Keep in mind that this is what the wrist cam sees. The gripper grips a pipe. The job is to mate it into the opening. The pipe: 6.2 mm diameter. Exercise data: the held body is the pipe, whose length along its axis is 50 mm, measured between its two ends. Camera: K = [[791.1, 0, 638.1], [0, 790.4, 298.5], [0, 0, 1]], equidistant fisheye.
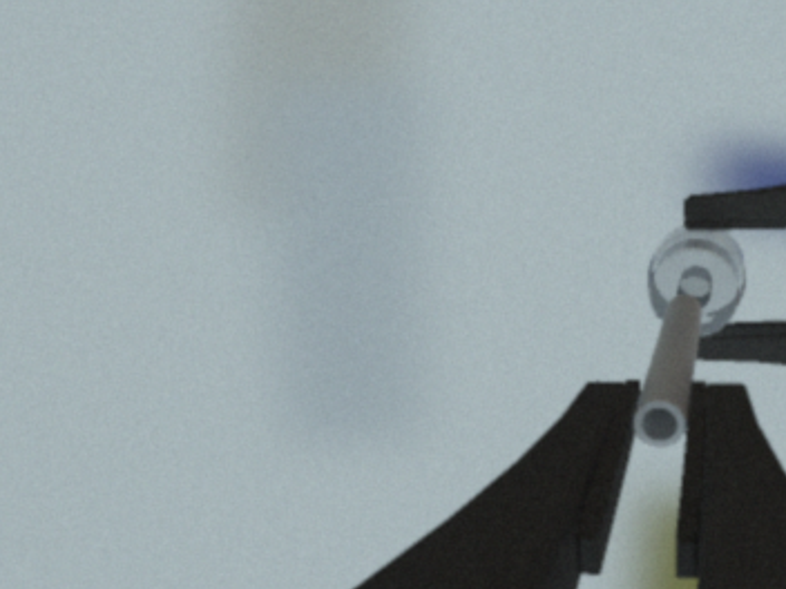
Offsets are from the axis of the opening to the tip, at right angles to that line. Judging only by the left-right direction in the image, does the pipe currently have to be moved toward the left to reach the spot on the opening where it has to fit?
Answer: No
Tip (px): [684, 311]
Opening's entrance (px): [694, 293]
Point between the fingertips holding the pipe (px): [666, 395]
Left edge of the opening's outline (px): [676, 293]
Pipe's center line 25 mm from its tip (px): [674, 355]
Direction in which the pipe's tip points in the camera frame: [0.11, -0.24, 0.96]
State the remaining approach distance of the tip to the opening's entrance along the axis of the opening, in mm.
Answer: Hard to tell when looking along the axis: about 7 to 23 mm. A look from the side would settle it.
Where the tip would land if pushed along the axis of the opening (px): [688, 295]
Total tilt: 0 degrees
